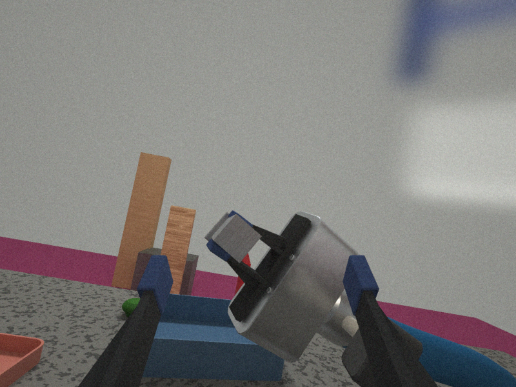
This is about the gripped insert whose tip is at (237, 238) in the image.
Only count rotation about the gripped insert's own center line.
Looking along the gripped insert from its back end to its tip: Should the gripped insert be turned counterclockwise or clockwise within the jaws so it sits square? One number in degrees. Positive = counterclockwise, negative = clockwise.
-4
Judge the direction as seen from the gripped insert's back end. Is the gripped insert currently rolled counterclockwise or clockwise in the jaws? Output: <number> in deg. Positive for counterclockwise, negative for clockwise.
4
